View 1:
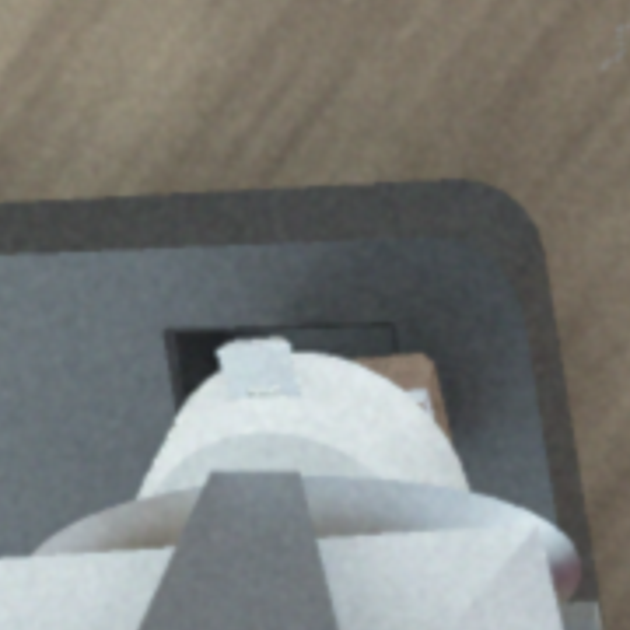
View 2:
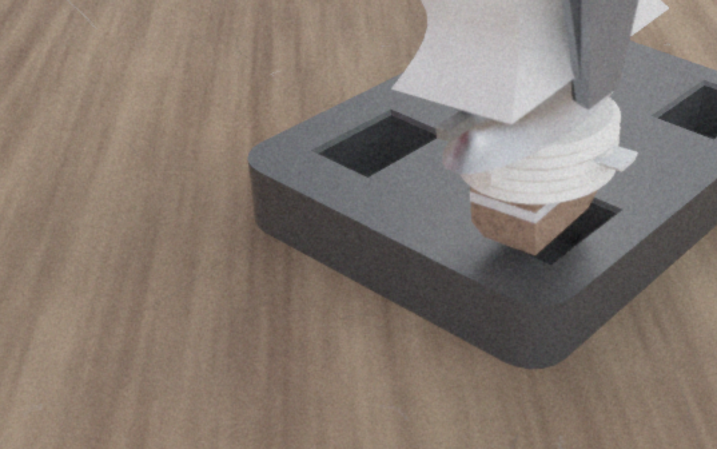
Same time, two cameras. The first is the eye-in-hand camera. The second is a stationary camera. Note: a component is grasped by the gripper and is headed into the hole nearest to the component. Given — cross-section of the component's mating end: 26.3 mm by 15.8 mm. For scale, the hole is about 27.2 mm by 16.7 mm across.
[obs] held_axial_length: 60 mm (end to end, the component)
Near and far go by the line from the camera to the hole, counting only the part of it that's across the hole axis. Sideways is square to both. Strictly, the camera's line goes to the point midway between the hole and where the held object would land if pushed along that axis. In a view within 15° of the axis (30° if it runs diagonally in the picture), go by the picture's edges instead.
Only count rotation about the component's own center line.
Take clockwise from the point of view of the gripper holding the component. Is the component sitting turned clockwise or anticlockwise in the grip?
Anticlockwise

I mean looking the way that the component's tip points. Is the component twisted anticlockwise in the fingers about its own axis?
Yes

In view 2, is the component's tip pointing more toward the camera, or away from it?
Away
